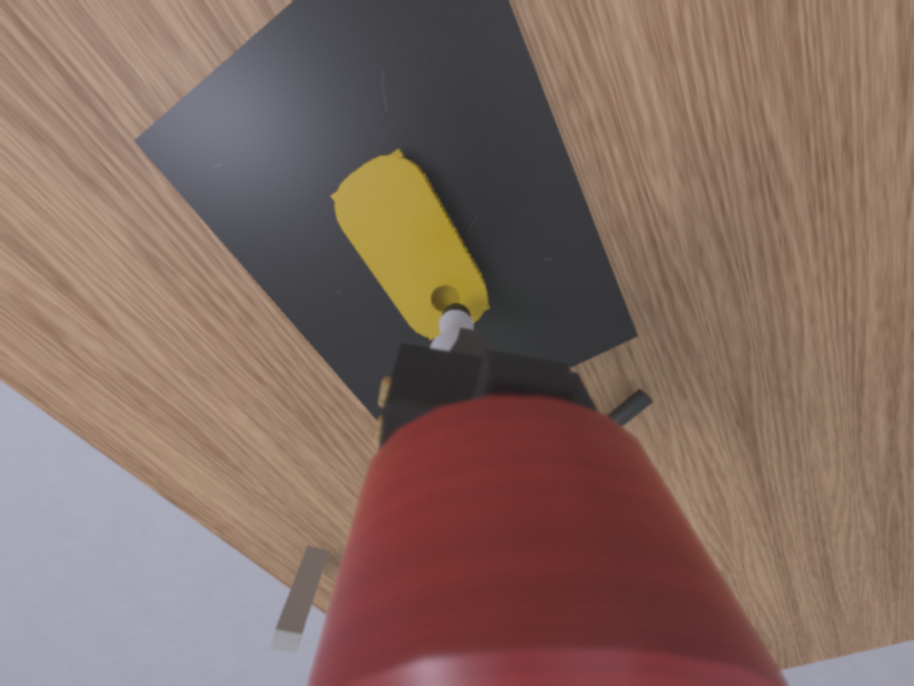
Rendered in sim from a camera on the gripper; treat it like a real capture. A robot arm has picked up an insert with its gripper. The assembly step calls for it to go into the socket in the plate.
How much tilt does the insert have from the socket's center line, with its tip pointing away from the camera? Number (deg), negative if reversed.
-3
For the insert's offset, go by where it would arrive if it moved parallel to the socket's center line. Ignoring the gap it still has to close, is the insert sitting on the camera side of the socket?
No
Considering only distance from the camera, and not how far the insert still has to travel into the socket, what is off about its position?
It is too far from the camera
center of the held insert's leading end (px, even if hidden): (456, 315)
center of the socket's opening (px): (445, 299)
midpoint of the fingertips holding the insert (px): (456, 379)
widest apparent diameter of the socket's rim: 29 px
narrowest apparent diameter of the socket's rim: 27 px
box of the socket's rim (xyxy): [431, 285, 459, 313]
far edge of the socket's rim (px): (445, 313)
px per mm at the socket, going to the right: 2.1
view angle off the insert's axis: 25°
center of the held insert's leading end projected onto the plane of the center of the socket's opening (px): (456, 302)
